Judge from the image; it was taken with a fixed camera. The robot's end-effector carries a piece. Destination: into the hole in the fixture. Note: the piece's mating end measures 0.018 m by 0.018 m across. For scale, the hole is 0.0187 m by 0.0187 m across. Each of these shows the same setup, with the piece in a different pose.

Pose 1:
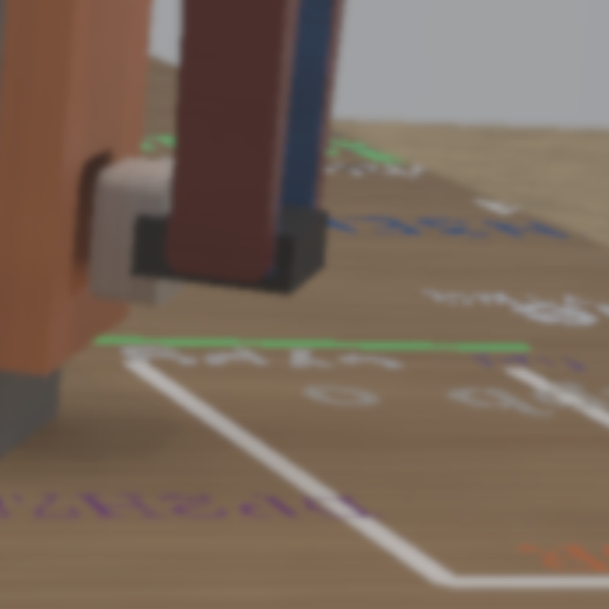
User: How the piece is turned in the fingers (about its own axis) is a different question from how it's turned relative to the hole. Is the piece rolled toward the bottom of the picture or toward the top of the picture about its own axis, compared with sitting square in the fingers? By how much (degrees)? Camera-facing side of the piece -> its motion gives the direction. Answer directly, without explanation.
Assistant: down, 2.0°

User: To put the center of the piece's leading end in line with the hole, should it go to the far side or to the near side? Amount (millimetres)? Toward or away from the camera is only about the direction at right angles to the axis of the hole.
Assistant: 0 mm

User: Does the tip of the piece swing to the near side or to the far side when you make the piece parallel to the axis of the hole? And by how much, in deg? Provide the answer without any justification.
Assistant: near side, 0.1°
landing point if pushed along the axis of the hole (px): (92, 224)

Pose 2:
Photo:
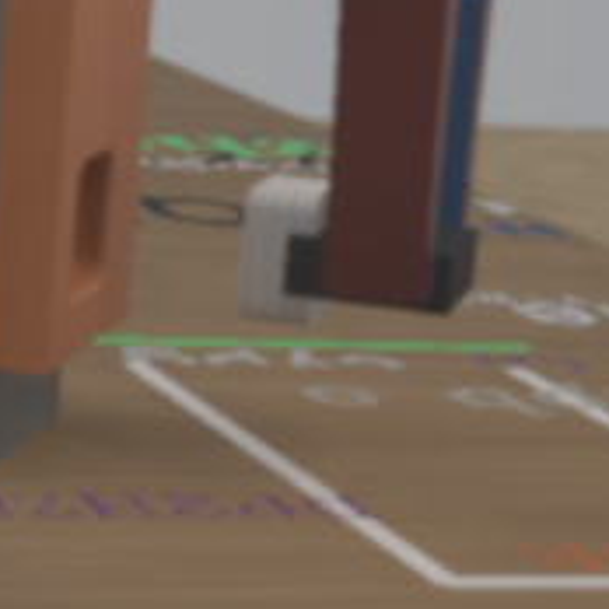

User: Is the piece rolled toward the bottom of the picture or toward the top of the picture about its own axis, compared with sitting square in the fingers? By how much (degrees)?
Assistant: 0.0°

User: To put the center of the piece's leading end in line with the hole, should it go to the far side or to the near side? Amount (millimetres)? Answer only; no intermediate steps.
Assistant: 0 mm

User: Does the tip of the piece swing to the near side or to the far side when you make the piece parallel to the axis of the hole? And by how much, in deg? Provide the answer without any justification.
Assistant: 0.0°
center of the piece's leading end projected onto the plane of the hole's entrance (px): (92, 224)

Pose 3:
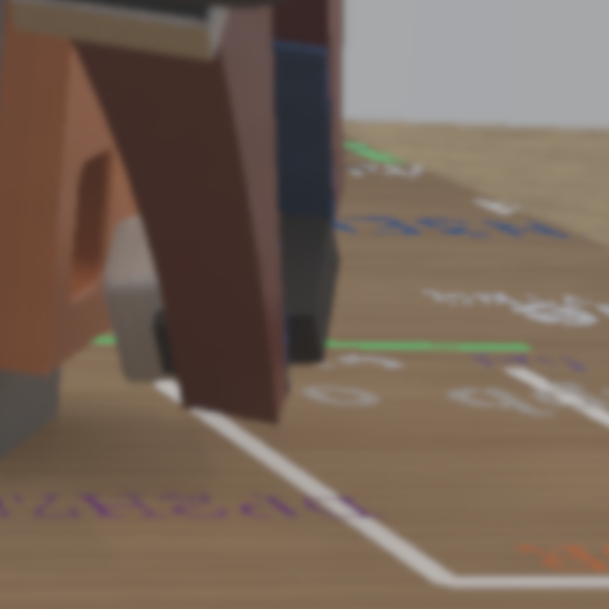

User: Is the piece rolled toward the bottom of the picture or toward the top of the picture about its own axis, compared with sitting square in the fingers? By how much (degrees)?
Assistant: up, 18.5°

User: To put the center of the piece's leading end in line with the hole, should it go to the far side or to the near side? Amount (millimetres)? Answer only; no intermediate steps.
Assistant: far side, 1 mm
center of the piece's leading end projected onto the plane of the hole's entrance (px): (82, 295)

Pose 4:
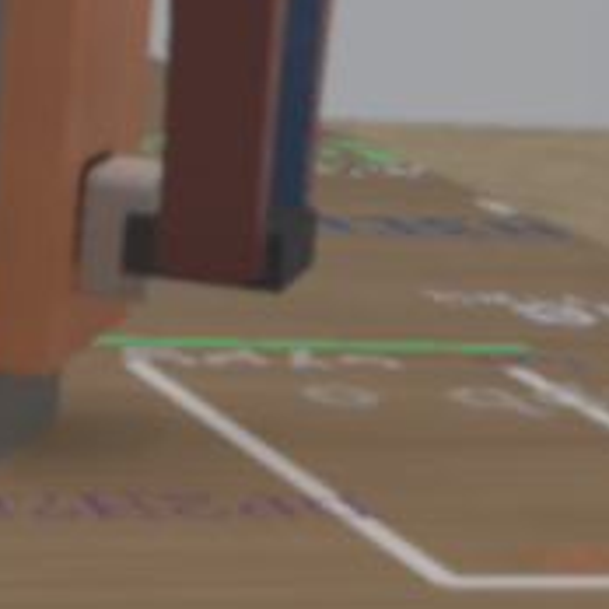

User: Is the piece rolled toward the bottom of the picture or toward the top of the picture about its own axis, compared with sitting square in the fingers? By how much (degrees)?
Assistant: 0.0°

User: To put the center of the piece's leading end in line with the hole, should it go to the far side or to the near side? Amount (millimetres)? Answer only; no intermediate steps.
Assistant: 0 mm

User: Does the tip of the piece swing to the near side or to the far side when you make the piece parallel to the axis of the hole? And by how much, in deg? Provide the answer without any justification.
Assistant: far side, 0.3°
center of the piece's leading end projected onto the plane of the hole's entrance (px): (92, 224)

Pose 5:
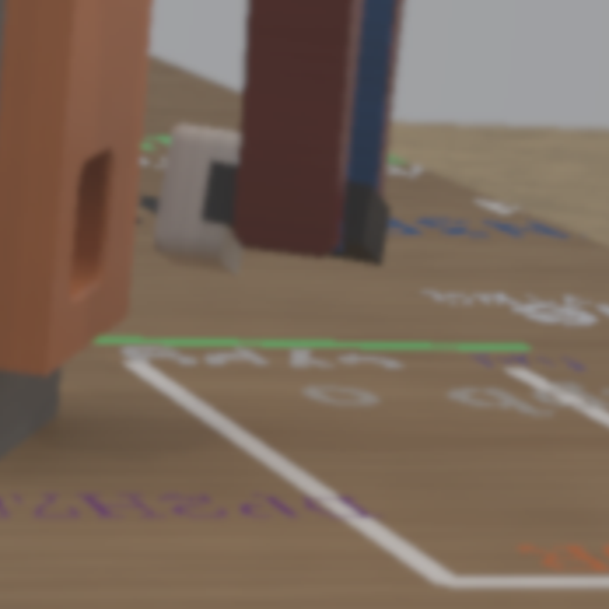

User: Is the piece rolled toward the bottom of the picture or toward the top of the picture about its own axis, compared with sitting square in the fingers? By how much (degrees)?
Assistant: up, 16.0°

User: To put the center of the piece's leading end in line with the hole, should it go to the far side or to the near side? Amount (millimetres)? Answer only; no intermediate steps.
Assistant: 0 mm

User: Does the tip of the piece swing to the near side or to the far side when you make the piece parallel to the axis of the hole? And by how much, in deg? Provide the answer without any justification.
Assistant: far side, 1.8°
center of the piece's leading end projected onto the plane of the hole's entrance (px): (97, 185)

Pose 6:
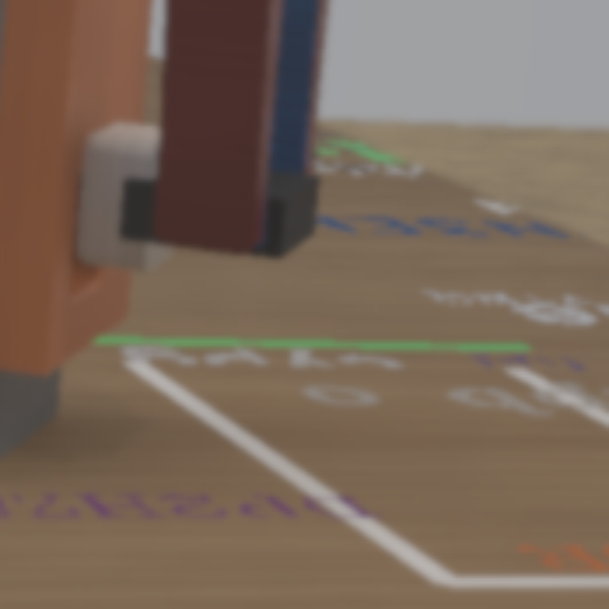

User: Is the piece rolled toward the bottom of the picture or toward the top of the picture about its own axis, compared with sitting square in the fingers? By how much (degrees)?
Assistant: up, 2.4°

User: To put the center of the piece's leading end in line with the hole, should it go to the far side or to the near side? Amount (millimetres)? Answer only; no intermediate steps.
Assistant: far side, 6 mm

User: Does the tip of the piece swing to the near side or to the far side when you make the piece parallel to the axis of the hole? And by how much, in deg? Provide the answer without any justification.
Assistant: 0.0°
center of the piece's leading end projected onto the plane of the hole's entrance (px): (86, 190)

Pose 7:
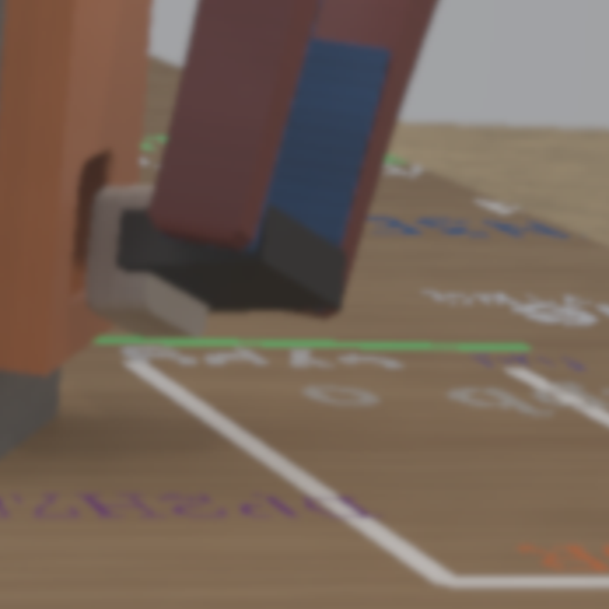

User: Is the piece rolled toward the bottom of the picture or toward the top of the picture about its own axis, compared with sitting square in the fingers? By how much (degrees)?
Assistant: down, 0.8°

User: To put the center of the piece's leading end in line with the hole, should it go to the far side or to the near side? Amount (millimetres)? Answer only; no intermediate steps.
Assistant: near side, 1 mm

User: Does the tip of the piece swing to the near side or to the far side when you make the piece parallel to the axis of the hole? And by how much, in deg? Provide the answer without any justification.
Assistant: near side, 16.3°
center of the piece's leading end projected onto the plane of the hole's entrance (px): (89, 260)

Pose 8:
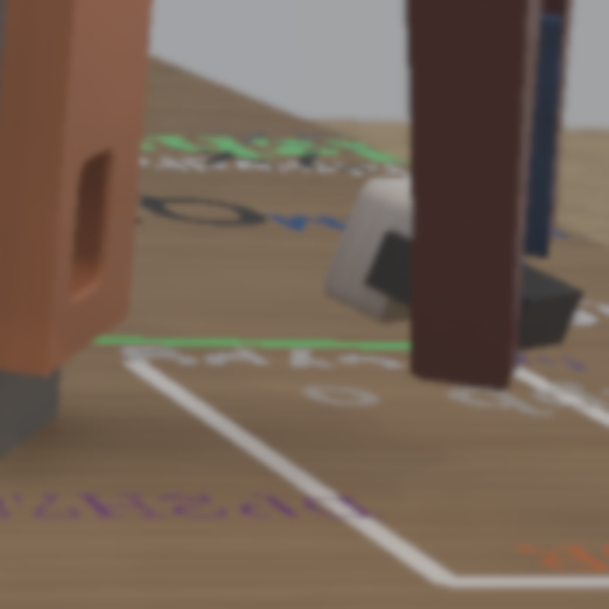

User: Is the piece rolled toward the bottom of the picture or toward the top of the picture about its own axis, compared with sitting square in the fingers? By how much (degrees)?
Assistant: up, 25.8°

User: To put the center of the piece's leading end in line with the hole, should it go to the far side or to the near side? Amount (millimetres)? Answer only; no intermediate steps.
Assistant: near side, 15 mm

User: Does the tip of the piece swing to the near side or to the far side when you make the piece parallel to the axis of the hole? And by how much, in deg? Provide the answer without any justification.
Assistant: near side, 9.9°
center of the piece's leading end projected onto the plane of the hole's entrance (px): (119, 203)
